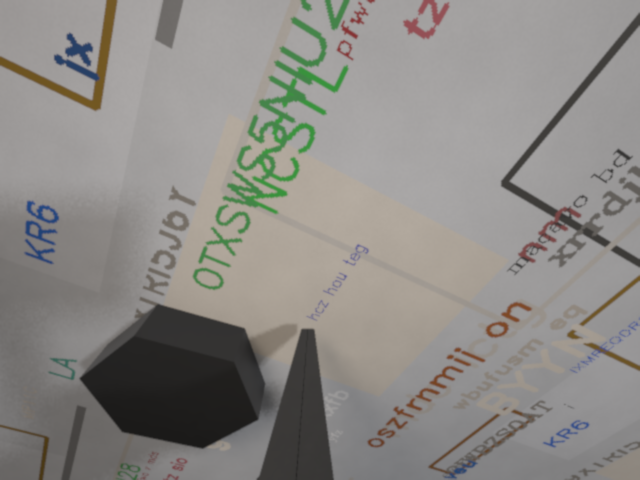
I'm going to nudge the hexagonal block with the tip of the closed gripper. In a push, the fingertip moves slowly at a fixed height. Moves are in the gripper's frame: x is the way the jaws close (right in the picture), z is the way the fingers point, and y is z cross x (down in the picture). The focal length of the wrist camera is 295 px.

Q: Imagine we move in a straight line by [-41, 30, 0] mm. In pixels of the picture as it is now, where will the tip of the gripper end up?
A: [227, 376]

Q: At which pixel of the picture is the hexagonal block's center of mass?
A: [182, 381]

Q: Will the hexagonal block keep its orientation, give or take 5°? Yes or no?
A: No
